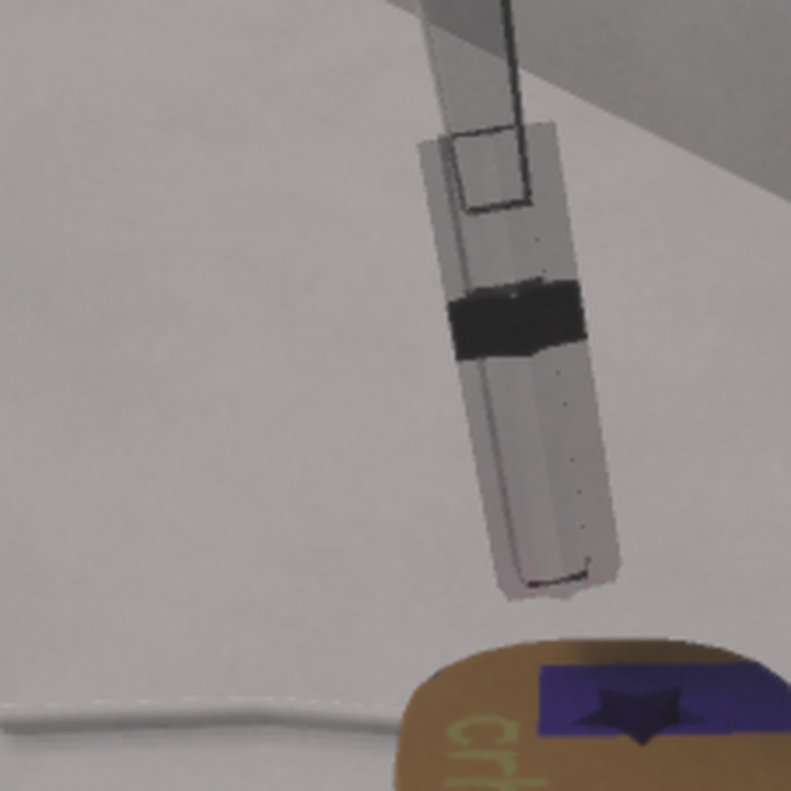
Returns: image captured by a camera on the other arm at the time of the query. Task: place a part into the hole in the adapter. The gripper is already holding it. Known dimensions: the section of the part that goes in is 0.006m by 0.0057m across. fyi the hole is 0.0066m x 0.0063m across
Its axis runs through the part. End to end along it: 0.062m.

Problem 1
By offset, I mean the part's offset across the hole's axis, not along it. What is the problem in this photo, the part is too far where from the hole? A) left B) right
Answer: A
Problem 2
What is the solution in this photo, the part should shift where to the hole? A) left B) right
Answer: B
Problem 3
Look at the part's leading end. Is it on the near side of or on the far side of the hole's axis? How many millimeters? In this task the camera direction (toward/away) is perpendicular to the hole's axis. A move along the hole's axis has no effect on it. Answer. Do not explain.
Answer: far side, 5.2 mm
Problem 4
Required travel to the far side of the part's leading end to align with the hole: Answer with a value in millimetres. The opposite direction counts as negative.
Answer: -5.2
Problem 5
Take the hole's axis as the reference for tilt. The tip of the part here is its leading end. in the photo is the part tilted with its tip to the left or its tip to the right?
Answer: right
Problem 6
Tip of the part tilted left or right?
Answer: Right
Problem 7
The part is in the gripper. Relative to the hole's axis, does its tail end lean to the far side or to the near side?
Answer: far side
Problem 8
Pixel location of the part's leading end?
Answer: [559, 587]
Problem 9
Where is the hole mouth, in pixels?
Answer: [640, 712]
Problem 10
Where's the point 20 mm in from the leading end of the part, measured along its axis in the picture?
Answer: [483, 126]
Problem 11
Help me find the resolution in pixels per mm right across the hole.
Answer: 21.3
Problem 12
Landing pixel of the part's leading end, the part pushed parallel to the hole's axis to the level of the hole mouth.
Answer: [562, 666]
